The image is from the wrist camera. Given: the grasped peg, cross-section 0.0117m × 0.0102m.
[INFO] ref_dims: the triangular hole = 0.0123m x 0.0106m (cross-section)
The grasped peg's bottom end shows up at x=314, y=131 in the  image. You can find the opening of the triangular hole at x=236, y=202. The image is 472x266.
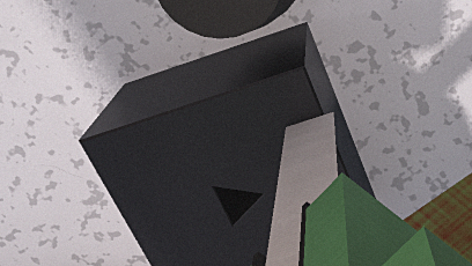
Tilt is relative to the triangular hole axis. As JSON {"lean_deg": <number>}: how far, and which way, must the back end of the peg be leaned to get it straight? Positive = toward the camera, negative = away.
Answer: {"lean_deg": -5.4}
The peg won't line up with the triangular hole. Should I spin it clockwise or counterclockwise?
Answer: Spin it 29.4° clockwise.
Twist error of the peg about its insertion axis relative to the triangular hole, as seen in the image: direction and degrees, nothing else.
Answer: counterclockwise 29.4°
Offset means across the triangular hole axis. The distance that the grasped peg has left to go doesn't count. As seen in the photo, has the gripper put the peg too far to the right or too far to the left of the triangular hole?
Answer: It has put it too far to the right.
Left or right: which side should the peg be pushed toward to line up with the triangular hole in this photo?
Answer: left
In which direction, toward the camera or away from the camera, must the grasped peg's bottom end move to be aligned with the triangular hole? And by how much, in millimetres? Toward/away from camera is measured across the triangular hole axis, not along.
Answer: Away, 22.9 mm
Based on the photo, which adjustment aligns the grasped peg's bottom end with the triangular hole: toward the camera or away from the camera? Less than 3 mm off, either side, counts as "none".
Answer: Away
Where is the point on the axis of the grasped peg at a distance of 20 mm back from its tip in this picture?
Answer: x=313, y=180
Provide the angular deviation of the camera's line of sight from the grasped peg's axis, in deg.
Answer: 27.3°
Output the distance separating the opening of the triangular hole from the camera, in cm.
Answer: 13.2 cm
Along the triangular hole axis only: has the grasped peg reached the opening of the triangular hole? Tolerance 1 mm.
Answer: Yes
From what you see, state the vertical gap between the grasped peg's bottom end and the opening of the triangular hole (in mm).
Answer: 0.6 mm
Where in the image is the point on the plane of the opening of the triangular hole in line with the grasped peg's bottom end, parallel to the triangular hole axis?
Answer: x=314, y=130
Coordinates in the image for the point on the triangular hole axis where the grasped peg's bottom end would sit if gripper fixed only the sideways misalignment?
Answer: x=236, y=204
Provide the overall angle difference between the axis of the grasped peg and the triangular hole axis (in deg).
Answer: 5.5°
